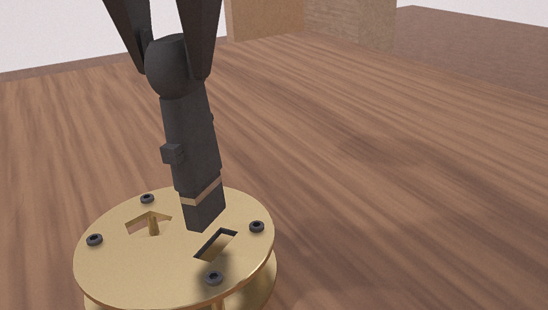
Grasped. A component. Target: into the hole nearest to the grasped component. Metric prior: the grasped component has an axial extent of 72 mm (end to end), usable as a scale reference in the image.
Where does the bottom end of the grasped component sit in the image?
(207, 218)
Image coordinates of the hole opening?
(216, 244)
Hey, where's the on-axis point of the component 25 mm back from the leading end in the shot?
(196, 163)
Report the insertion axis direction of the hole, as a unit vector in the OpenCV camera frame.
[0.05, 0.88, 0.46]
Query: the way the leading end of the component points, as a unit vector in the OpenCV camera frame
[0.10, 0.89, 0.44]
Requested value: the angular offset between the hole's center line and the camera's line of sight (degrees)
52
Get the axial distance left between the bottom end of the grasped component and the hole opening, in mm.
11
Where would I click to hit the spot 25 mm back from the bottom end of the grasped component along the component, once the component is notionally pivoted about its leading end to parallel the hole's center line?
(199, 164)
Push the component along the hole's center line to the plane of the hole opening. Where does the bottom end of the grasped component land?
(210, 241)
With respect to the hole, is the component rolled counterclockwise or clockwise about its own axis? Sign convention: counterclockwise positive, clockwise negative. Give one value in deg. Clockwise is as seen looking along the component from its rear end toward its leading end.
1
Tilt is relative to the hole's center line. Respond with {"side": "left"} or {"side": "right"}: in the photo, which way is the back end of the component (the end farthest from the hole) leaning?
{"side": "left"}
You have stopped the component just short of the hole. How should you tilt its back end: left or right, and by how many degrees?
Right, 2°
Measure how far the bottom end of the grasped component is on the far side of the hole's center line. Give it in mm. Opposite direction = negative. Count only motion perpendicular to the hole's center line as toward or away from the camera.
2
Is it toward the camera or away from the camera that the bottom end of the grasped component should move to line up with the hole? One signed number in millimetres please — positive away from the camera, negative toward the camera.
-2
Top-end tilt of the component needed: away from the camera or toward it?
The top end needs tilting 2° toward the camera.
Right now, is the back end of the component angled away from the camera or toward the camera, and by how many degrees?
Away from the camera, 2 degrees
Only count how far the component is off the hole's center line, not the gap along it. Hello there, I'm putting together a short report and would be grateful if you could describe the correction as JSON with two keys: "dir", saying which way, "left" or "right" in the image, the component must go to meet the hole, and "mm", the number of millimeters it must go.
{"dir": "right", "mm": 2}
